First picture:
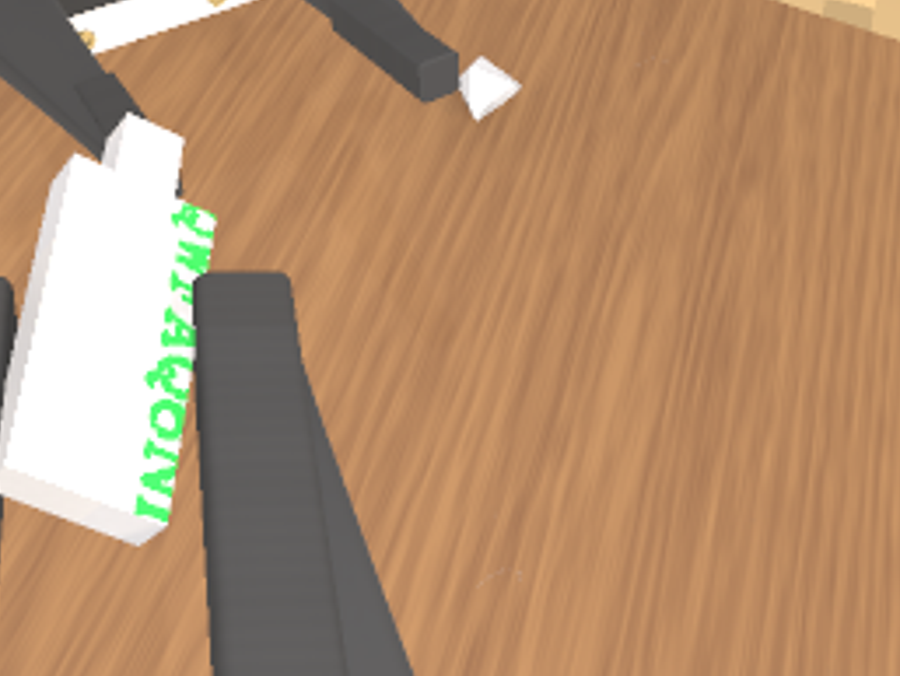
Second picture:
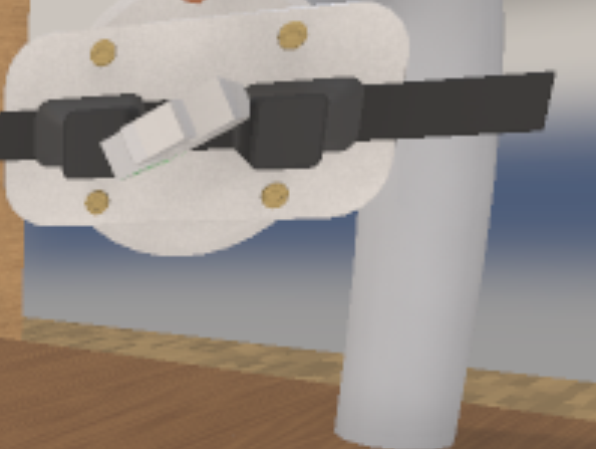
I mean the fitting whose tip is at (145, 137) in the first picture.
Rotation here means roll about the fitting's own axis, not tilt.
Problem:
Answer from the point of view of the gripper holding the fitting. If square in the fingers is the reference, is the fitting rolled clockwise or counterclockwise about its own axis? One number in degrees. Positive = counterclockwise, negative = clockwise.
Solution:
-26.6
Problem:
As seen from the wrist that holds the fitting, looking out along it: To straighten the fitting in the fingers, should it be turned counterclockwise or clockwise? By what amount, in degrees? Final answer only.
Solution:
26.6° counterclockwise
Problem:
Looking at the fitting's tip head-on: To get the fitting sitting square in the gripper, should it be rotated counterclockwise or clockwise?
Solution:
clockwise
